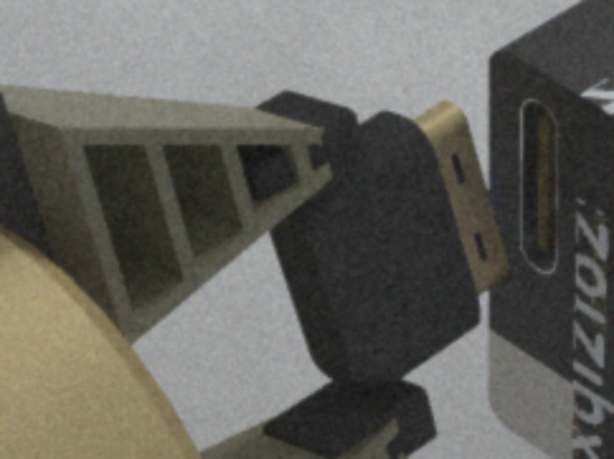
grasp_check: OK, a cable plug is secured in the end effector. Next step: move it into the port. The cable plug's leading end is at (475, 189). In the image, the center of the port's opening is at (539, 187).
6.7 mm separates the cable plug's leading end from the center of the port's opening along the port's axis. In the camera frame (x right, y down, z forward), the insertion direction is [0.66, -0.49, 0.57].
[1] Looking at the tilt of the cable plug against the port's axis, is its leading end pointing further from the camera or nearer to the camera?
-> nearer

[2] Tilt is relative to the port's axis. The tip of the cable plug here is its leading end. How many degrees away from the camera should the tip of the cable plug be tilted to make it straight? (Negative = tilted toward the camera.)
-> 4°

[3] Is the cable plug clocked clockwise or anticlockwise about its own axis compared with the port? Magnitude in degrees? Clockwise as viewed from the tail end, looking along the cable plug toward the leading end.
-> 17 deg anticlockwise

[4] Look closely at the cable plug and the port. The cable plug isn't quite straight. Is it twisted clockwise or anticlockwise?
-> anticlockwise

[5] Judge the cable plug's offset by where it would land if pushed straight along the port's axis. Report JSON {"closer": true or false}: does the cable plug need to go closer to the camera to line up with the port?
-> {"closer": true}

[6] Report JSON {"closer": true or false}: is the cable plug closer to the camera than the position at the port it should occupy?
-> {"closer": false}

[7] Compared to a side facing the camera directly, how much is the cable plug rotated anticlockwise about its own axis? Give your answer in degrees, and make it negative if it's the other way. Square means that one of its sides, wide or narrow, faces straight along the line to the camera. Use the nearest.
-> -33

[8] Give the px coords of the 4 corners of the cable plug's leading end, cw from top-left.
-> (436, 96), (464, 106), (514, 279), (486, 269)

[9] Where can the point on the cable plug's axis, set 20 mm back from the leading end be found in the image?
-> (370, 259)

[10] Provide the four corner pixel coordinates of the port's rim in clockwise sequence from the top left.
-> (522, 94), (557, 115), (554, 277), (521, 256)

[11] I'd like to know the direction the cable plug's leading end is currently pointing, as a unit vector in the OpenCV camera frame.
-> [0.67, -0.53, 0.52]

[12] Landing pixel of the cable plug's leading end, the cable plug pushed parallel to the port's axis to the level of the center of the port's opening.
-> (509, 168)
